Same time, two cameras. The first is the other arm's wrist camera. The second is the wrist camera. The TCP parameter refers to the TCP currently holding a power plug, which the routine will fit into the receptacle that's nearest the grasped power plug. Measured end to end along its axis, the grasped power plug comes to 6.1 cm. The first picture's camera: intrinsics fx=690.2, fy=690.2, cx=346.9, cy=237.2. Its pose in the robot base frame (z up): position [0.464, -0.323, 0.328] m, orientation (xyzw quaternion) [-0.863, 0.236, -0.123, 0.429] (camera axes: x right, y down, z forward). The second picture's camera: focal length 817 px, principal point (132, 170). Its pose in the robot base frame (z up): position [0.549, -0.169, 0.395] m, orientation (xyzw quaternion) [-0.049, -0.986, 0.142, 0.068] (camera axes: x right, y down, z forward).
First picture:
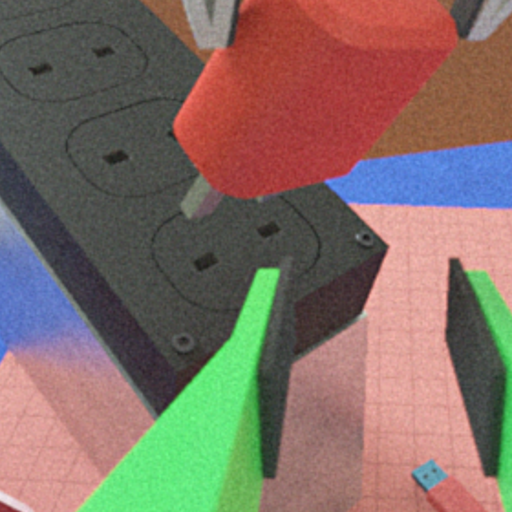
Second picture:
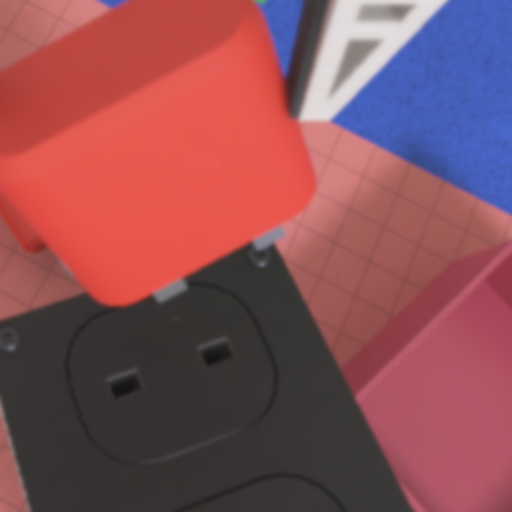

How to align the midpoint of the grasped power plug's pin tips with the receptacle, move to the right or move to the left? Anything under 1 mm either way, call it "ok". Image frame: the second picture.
left

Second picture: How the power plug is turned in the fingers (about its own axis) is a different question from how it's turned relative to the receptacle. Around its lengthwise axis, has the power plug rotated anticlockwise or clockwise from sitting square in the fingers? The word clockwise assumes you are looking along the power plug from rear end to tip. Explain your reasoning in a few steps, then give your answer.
Across its tip, its midline runs from (156, 296) to (282, 229)
Square in the fingers, that would run from (152, 275) to (289, 250)
So it's rolled about 20° anticlockwise
Final answer: anticlockwise

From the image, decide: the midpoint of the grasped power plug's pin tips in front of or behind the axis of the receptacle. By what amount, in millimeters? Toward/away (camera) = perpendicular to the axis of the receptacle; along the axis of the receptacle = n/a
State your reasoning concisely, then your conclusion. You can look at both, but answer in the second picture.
The second picture: tip at (219, 263), receptacle at (171, 368)
The first picture: tip at (230, 202), receptacle at (238, 244)
Let g be the gap along the axis, d the offset away from the second picture's camera, and s the offset to the right in the second picture
s ≈ 5.4 mm
In the second picture it looks 21.9 mm out along the axis: 0.34 g + 0.94 d - 0.04 s = 21.9
In the first picture it looks 9.5 mm out along the axis: 0.63 g - 0.77 d - 0.12 s = 9.5
Solving: g = 31.1 mm, d = 12.3 mm
Final answer: 12.3 mm behind

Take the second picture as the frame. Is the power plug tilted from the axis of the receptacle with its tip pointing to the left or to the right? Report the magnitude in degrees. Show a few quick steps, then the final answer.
Tip at (219, 263)
50 mm back along its center line: (131, 108)
If it were straight, that would be at (255, 111)
The difference has a component of 122.7 px to the left
At about 6.63 px/mm, that's 122.7 / 6.63 = 18.5 mm
Its rear end leans asin(18.5 / 50) = 22° that way, so its tip points to the right
Final answer: 22 deg right

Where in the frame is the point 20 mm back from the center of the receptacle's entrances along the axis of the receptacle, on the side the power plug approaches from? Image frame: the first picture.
(245, 196)

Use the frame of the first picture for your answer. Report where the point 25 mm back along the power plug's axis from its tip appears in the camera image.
(283, 129)

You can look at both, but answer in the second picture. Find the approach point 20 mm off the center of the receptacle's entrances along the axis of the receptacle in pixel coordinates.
(177, 334)

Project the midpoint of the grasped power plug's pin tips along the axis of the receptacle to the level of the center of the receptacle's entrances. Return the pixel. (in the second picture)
(204, 323)

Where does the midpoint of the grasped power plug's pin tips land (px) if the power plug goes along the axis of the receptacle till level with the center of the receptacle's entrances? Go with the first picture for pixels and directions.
(220, 280)

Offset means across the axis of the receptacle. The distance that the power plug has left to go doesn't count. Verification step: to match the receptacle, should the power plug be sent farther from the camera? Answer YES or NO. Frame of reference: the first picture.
YES
